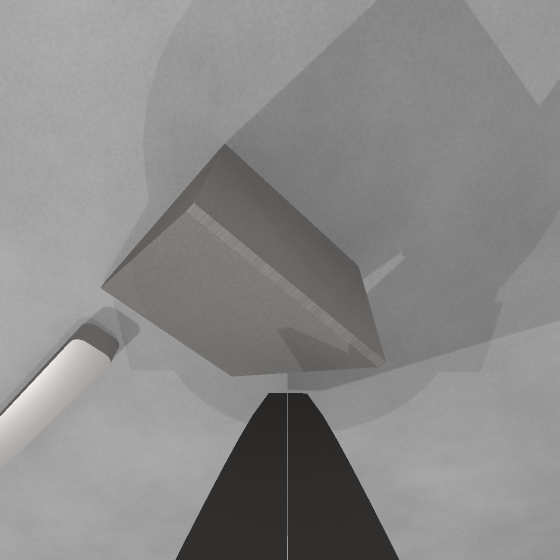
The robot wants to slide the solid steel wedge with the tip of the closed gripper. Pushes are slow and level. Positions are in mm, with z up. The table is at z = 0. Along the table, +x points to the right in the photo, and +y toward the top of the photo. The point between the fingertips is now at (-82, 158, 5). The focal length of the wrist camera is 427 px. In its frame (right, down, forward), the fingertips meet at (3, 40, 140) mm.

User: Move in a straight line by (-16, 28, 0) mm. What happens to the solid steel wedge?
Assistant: It slides, and turns clockwise by about 20° (seen from above).

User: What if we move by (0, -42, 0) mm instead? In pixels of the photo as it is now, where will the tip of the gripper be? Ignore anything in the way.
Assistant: (286, 478)
